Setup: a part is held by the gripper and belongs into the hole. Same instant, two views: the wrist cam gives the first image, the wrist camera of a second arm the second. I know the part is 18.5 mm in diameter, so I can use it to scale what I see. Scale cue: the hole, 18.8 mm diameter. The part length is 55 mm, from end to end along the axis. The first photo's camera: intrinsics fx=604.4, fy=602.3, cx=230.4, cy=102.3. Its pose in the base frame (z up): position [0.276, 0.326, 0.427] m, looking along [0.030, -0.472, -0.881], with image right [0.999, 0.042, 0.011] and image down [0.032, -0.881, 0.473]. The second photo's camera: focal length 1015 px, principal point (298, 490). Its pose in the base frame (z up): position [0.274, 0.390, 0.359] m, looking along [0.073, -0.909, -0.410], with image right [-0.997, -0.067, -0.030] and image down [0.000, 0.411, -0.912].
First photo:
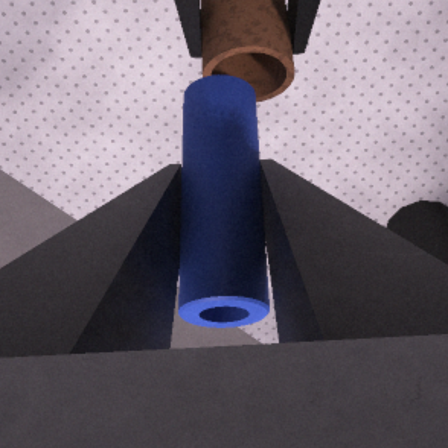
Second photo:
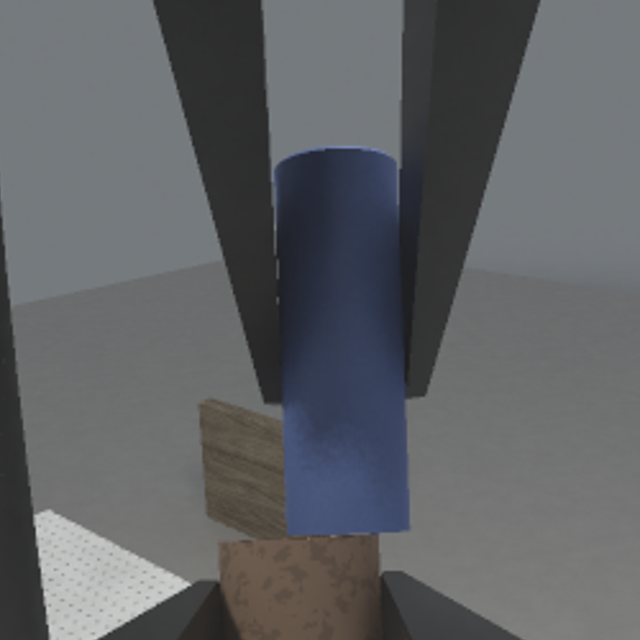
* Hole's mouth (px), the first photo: (248, 76)
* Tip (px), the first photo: (219, 97)
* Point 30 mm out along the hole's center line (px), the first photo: (257, 185)
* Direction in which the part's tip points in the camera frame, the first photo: [-0.03, -0.80, 0.60]
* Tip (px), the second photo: (348, 532)
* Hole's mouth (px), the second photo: (298, 538)
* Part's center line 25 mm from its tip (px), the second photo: (342, 365)
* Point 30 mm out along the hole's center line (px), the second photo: (288, 328)
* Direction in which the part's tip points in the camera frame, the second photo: [0.03, 1.00, -0.01]
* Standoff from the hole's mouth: 0 mm
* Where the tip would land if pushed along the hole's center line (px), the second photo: (348, 535)
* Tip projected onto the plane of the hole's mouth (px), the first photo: (219, 96)
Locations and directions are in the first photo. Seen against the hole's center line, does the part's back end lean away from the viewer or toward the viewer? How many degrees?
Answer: 2° toward
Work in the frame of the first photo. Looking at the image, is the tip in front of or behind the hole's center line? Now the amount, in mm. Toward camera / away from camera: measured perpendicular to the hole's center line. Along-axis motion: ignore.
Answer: 8 mm behind
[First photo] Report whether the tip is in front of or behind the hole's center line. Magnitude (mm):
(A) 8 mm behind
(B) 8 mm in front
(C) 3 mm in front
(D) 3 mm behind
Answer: A
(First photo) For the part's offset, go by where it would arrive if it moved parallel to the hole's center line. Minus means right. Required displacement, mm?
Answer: -8 mm
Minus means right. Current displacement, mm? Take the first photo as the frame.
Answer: 8 mm
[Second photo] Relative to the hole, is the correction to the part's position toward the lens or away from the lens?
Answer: Toward the lens
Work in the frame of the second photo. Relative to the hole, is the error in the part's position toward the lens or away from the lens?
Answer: Away from the lens
